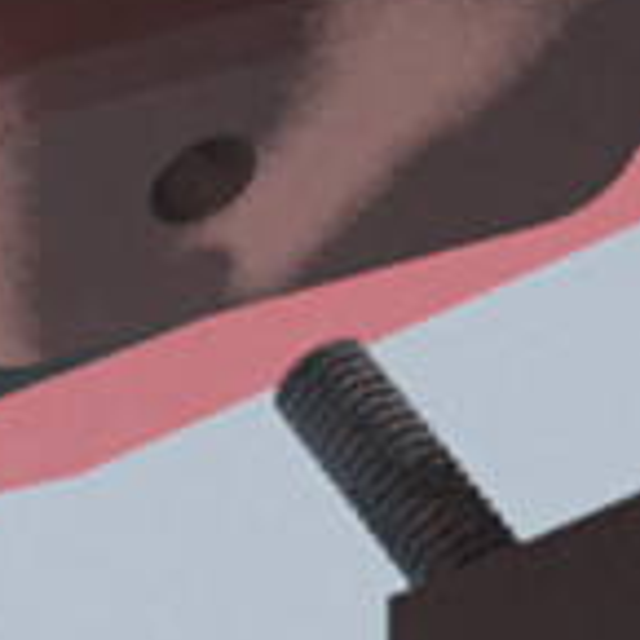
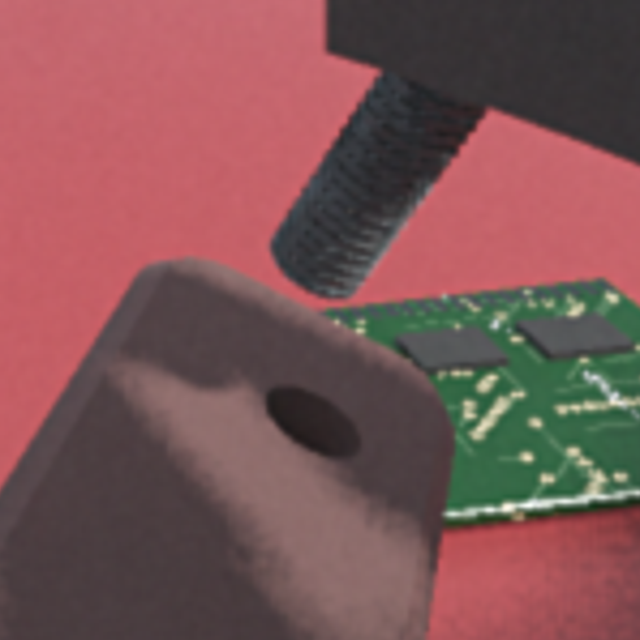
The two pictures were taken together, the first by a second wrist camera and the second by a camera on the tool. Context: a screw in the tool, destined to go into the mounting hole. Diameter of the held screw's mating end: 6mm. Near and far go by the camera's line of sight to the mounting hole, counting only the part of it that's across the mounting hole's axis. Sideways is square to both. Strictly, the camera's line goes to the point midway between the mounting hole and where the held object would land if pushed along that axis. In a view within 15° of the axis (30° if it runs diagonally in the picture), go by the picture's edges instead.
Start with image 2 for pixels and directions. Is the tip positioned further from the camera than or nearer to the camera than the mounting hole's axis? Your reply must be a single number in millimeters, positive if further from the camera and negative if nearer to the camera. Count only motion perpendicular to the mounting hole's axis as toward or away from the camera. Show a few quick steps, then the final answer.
Image 2: tip at (312, 266), mounting hole at (312, 421)
Image 1: tip at (317, 374), mounting hole at (203, 181)
Let g be the gap along the axis, d the offset away from image 2's camera, and s the offset to the right in image 2
s ≈ -4.4 mm
In image 2 it looks 8.0 mm out along the axis: 0.85 g + 0.53 d + 0.01 s = 8.0
In image 1 it looks 0.6 mm across the axis (right is positive): -0.85 d + 0.52 s = 0.6
Solving: g = 11.6 mm, d = -3.4 mm
Answer: -3.4
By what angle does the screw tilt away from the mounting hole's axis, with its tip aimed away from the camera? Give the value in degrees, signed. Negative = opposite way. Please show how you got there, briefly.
Tip at (312, 266)
10 mm back along its center line: (395, 145)
If it were straight, that would be at (387, 130)
The difference has a component of 7.3 px nearer to the camera
At about 6.37 px/mm, that's 7.3 / 6.37 = 1.1 mm
Its rear end leans asin(1.1 / 10) = 6° that way, so its tip points further from the camera
Answer: 6
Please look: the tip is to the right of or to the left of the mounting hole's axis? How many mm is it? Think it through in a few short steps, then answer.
Tip at (312, 266), mounting hole at (312, 421)
Gap along the axis ≈ 11.5 mm
Pushed straight in, it lands at (235, 407)
Its miss has a component of 74.4 px to the left
Scale that way ≈ 16.75 px/mm
Offset = 74.4 / 16.75 = 4.4 mm
Answer: 4.4 mm left
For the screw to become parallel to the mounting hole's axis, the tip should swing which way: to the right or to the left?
right
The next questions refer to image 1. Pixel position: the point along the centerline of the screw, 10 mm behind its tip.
(417, 502)
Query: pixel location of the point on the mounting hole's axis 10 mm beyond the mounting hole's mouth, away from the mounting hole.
(273, 312)
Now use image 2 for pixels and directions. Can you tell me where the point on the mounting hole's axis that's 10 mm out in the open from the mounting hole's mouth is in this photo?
(382, 302)
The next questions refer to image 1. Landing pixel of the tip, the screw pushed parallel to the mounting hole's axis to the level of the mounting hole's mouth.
(238, 227)
